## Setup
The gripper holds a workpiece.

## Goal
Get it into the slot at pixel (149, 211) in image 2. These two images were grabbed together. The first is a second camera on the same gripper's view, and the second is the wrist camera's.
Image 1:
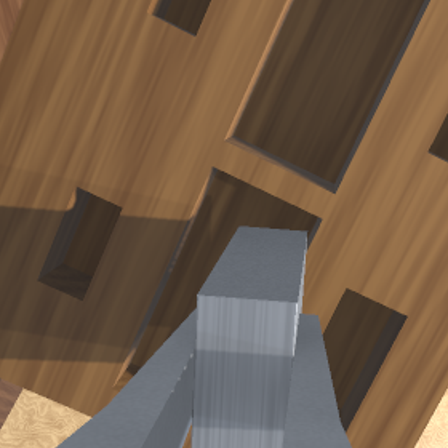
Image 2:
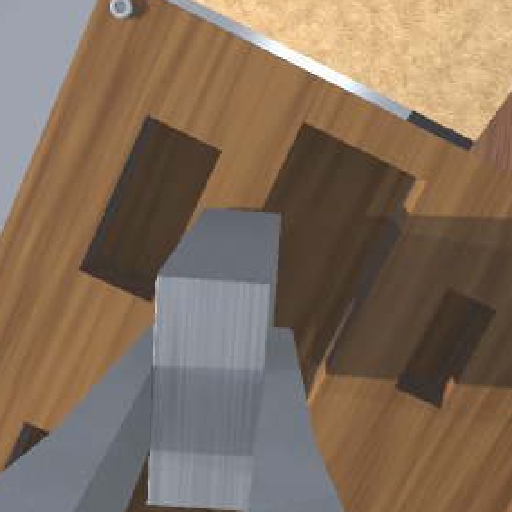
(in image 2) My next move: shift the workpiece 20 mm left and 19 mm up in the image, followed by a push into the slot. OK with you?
Not yet. Turn the workpiece 21° clockwise, as seen from its tail end. Then make that move, and guide it straight in.

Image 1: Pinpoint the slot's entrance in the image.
[344, 365]

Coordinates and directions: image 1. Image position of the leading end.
[269, 300]

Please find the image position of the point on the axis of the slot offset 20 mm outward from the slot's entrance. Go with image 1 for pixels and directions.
[346, 395]

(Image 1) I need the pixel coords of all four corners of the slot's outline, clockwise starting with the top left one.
[346, 287], [408, 316], [342, 438], [282, 412]

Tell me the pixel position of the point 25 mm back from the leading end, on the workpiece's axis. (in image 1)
[260, 332]

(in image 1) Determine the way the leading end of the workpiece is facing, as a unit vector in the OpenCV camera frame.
[-0.01, -0.23, 0.97]

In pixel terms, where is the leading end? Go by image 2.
[237, 292]

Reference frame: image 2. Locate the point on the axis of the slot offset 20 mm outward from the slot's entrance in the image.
[131, 227]

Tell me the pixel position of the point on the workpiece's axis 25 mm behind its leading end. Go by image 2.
[228, 324]

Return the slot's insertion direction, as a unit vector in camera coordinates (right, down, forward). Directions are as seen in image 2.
[-0.01, -0.23, 0.97]

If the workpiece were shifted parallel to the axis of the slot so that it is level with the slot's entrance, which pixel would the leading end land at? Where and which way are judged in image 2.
[238, 290]

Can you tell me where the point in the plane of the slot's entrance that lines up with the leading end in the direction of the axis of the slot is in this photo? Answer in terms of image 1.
[269, 298]

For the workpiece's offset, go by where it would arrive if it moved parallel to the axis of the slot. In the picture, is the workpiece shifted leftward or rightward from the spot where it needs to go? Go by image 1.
It's shifted leftward.
